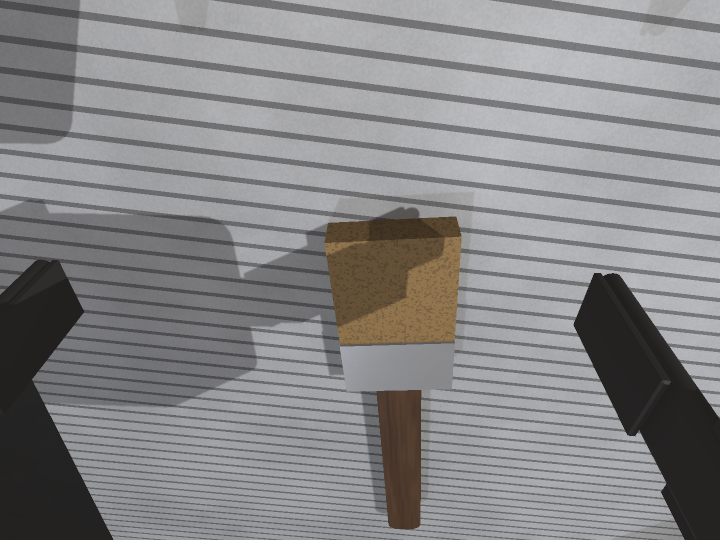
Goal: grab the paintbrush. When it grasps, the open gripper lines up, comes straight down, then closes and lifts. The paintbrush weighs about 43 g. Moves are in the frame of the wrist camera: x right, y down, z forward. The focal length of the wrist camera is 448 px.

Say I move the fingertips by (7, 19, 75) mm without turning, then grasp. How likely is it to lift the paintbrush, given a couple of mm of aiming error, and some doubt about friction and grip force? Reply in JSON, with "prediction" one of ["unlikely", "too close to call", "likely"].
{"prediction": "likely"}

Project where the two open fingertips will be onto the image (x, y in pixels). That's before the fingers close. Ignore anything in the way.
(219, 330) and (499, 338)

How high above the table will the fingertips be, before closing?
9 mm

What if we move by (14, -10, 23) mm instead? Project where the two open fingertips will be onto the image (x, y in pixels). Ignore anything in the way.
(186, 244) and (593, 254)
